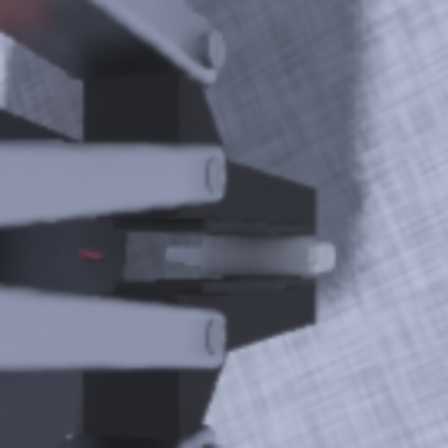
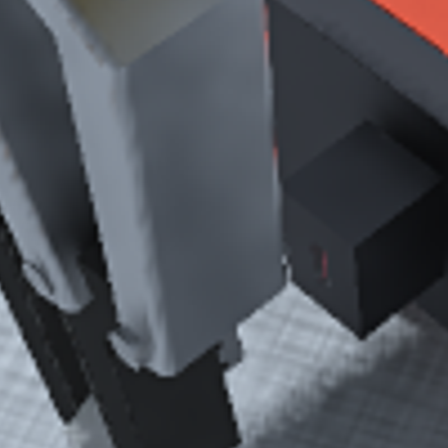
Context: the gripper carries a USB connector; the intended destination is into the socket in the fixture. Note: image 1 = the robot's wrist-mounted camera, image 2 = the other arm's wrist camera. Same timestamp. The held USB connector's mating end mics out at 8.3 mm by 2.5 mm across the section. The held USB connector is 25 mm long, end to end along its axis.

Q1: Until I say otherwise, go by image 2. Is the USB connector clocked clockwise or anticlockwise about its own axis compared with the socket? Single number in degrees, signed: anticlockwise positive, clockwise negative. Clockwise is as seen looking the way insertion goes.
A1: 8

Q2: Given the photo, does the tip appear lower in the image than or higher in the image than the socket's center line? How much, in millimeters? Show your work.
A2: Tip at [235, 335], socket at [320, 265]
Gap along the axis ≈ 14.8 mm
Pushed straight in, it lands at [320, 269]
Its miss has a component of 3.9 px toward the bottom of the picture
Scale that way ≈ 7.72 px/mm
Offset = 3.9 / 7.72 = 0.5 mm
=> 0.5 mm lower

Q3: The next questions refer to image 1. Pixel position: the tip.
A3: [177, 254]

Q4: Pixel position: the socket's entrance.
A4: [94, 253]

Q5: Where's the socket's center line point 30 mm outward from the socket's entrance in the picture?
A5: [262, 253]

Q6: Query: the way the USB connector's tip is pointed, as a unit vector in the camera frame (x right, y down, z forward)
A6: [-0.91, -0.02, 0.41]

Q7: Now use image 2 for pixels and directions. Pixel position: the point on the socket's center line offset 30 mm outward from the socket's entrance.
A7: [142, 402]

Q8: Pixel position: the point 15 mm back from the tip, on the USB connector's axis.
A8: [143, 404]

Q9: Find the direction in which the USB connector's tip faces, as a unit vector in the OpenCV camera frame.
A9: [0.72, -0.57, 0.39]

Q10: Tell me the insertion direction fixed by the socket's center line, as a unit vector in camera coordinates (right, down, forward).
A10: [0.71, -0.58, 0.40]

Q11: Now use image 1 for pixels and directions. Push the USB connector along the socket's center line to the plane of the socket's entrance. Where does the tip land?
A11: [97, 254]
